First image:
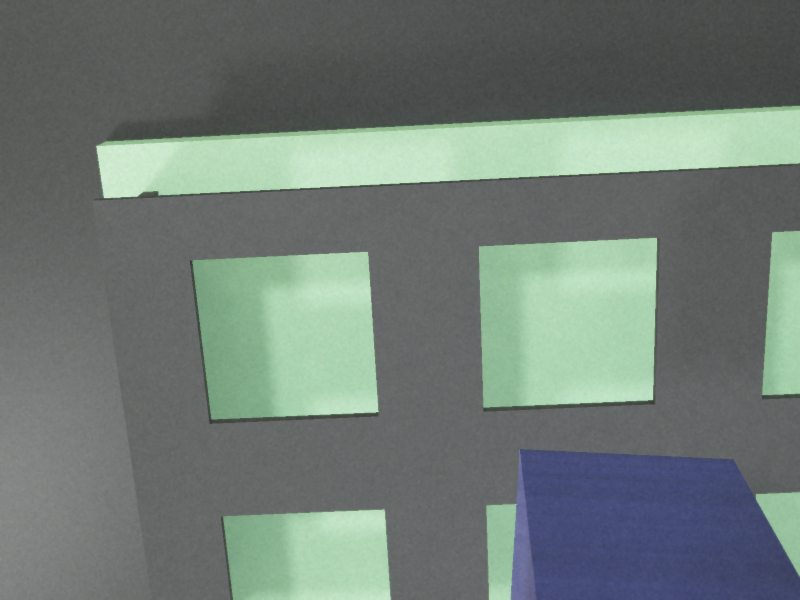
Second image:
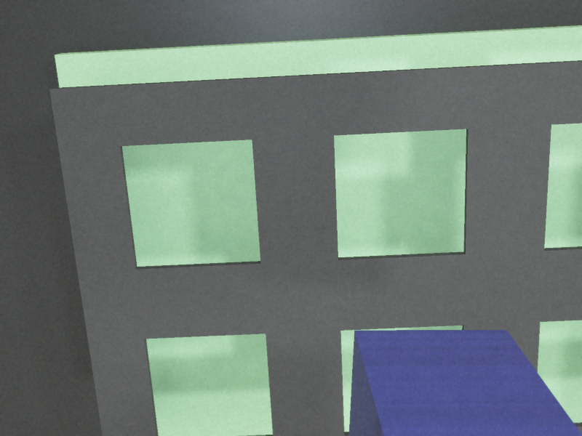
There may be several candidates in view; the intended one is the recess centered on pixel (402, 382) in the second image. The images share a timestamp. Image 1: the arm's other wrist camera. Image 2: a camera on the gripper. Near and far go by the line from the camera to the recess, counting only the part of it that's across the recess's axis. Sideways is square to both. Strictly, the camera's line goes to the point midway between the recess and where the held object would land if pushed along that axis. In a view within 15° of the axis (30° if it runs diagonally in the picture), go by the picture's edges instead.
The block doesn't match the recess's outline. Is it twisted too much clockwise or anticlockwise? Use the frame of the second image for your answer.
clockwise

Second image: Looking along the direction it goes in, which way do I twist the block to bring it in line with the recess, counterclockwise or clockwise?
Twist it 4° counterclockwise.

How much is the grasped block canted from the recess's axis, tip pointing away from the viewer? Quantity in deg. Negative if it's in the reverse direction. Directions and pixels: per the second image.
-1

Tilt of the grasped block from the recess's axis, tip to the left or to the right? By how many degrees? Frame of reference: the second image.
Left, 3 degrees

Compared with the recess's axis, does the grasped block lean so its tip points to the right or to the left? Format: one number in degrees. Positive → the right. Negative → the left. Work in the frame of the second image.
-3

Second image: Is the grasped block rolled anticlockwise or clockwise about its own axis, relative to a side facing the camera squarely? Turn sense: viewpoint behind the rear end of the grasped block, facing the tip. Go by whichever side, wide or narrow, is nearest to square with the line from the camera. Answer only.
Clockwise

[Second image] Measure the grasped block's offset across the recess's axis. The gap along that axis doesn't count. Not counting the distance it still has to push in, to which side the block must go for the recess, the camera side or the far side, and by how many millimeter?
To the far side, 19.9 mm.

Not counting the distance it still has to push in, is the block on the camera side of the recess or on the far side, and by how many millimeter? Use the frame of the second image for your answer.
On the camera side, 19.9 mm.
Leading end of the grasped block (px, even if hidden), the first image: [616, 544]
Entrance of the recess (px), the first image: [569, 327]
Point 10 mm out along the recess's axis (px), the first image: [578, 346]
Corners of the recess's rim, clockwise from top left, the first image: [478, 246], [659, 237], [655, 404], [483, 411]
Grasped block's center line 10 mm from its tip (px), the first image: [626, 582]
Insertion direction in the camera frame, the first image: [0.01, -0.30, 0.95]
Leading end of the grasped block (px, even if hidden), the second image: [424, 395]
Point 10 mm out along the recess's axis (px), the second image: [408, 402]
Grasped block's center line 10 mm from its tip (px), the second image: [435, 423]
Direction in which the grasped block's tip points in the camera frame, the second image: [-0.04, -0.31, 0.95]
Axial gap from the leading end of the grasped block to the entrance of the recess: 3.95 cm
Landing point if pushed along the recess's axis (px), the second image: [398, 312]
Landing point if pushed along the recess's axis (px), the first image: [574, 430]

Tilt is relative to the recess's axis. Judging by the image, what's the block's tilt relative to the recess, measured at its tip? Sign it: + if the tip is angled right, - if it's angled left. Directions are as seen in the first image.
3°

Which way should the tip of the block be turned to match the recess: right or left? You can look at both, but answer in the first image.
Left
